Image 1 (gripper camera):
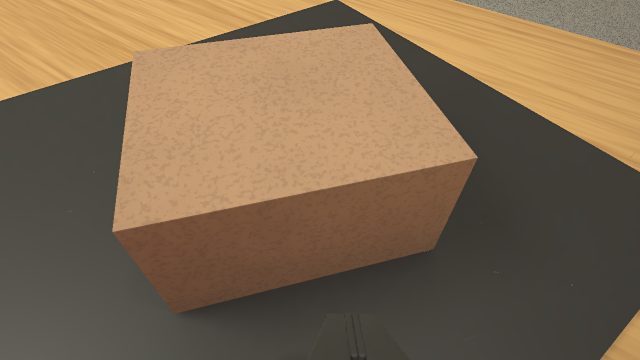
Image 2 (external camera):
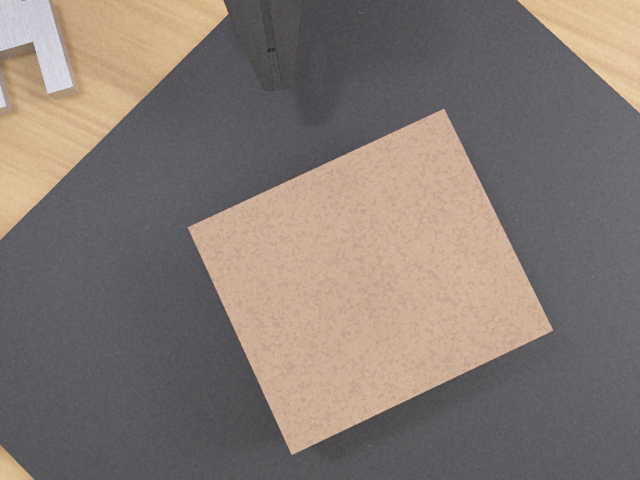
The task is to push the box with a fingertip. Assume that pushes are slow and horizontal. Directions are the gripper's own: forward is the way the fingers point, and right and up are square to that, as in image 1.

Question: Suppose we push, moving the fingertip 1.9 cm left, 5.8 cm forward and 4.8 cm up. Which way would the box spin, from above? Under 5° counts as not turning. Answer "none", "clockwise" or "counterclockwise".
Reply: none

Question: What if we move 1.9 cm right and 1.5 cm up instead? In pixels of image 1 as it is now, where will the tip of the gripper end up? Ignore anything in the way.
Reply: (421, 270)

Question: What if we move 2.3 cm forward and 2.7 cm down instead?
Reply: (343, 356)

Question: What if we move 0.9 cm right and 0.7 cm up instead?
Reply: (382, 299)

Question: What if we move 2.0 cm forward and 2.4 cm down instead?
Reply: (344, 353)
